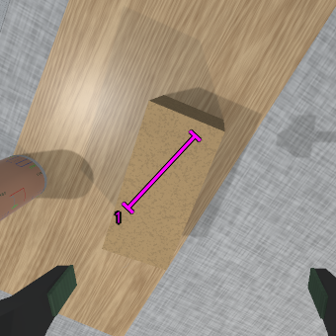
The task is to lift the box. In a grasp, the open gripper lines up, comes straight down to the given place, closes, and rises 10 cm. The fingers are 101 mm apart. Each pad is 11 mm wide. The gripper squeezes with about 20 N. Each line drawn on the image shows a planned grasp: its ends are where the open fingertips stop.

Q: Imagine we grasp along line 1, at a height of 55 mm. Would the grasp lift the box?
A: No.
